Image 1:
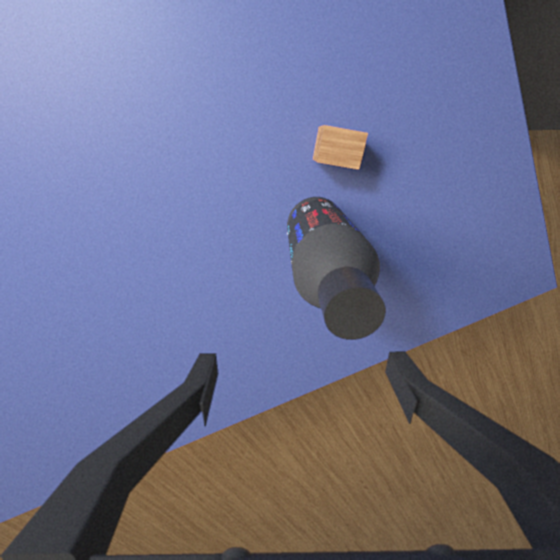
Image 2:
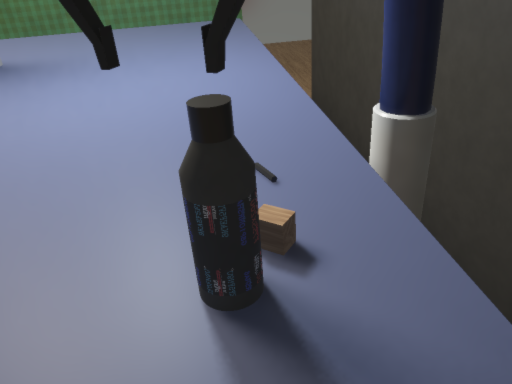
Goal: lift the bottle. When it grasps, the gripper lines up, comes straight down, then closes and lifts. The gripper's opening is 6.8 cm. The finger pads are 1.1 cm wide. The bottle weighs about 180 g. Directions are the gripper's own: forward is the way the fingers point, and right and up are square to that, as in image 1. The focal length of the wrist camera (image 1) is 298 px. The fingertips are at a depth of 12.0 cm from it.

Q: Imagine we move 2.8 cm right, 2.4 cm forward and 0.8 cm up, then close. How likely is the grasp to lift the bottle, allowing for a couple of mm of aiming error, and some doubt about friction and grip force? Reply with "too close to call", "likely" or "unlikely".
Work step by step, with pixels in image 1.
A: Open fingertips: (286, 313) and (432, 312)
Their height above the table: 14.9 cm
Way in: clear.
The fingers overlap it by 0.3 cm from their tips.
Width at the pads: 2.7 cm
Once gripped, the pads press on it head-on.
Weight: about 180 g
Center of mass: (325, 249), 0.1 cm horizontally from the middle of where it's gripped
The pads can hold that.
Answer: likely
